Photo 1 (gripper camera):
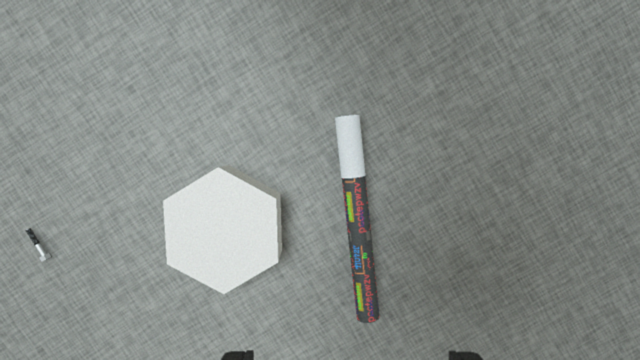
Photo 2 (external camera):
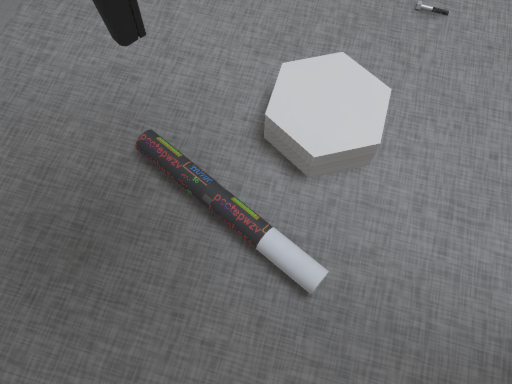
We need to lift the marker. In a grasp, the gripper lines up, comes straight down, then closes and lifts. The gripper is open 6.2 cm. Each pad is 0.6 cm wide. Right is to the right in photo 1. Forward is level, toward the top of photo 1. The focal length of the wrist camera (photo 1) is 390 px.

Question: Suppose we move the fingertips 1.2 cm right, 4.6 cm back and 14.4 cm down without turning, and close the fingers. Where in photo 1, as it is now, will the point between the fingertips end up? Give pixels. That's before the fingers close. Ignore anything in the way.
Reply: [351, 305]

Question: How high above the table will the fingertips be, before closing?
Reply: 0.8 cm

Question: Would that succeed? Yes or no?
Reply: Yes
